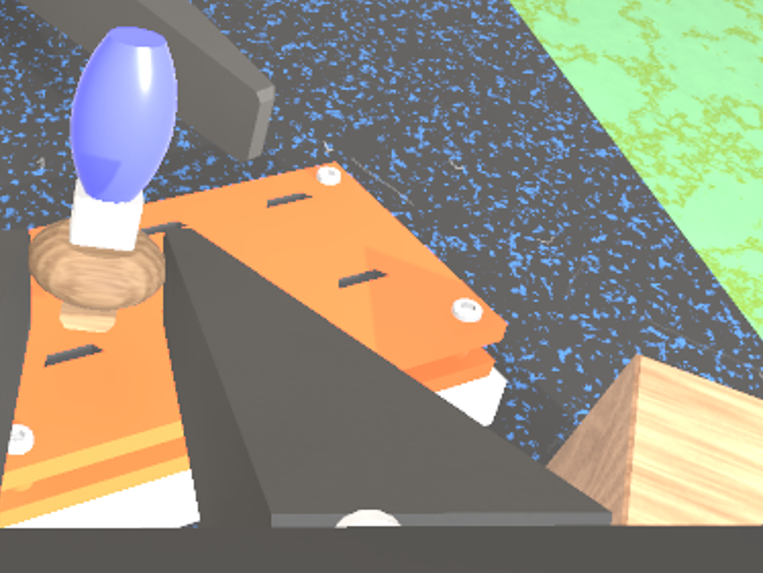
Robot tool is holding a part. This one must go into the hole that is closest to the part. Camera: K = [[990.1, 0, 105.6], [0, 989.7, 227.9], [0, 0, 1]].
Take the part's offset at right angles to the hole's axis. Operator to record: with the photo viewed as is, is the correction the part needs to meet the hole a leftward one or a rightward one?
Leftward
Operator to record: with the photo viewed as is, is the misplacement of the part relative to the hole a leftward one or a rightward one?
Rightward
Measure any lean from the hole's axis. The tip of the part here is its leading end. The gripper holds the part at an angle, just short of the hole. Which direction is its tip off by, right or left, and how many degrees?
Left, 8 degrees
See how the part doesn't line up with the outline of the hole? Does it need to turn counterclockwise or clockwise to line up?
counterclockwise
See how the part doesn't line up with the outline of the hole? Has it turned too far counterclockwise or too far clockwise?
clockwise
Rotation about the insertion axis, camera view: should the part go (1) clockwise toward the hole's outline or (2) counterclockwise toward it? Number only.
2
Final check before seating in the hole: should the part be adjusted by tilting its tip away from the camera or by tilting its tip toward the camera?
It should be adjusted by tilting its tip 3° away from the camera.
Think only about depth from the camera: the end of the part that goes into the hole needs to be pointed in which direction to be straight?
Away from the camera
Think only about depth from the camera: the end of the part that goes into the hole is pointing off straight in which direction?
Toward the camera
